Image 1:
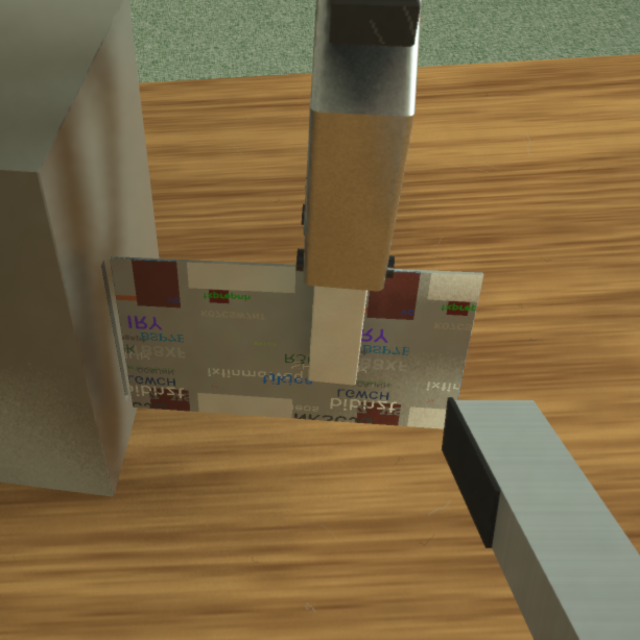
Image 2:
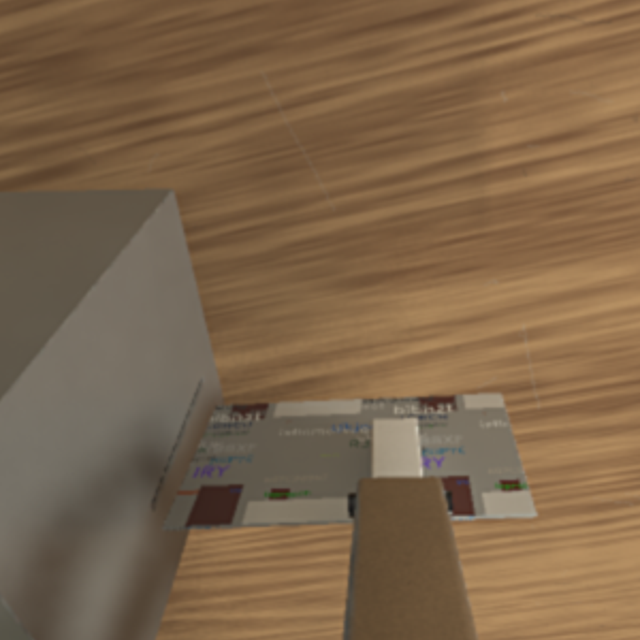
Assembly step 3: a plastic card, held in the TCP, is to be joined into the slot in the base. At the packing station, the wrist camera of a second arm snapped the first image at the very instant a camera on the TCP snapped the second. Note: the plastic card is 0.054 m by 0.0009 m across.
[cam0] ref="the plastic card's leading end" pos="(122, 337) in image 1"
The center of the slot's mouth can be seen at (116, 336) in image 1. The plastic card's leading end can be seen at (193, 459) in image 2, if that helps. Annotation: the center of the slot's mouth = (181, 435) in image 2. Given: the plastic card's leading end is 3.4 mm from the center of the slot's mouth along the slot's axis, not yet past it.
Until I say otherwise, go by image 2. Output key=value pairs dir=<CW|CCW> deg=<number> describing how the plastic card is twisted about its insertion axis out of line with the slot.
dir=CW deg=4
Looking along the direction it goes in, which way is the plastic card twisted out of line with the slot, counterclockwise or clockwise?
It's twisted 4° clockwise out of line.
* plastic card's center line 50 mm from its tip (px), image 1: (317, 348)
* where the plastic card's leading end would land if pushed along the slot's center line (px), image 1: (109, 336)
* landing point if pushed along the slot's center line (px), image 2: (180, 459)
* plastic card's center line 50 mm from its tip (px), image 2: (379, 452)
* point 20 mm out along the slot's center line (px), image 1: (189, 343)
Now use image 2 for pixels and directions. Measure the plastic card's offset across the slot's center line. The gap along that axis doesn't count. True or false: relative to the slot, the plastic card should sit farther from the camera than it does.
True
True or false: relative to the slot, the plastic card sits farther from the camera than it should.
False
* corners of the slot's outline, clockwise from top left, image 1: (104, 265), (127, 393), (126, 396), (102, 269)
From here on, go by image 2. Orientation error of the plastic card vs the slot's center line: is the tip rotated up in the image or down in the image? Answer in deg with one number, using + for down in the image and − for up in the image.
1
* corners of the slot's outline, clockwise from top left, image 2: (202, 379), (203, 382), (154, 506), (153, 502)
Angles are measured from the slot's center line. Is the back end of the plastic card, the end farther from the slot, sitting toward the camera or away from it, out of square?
Toward the camera
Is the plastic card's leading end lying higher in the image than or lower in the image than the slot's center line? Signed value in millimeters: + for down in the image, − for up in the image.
6.6
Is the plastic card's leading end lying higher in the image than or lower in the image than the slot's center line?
lower
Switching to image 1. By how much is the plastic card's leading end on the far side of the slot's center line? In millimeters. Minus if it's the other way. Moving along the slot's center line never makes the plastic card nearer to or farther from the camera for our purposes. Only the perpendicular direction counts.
-6.7
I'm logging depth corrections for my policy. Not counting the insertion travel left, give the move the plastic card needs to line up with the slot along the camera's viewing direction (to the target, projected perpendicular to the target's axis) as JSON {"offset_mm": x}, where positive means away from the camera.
{"offset_mm": 6.7}
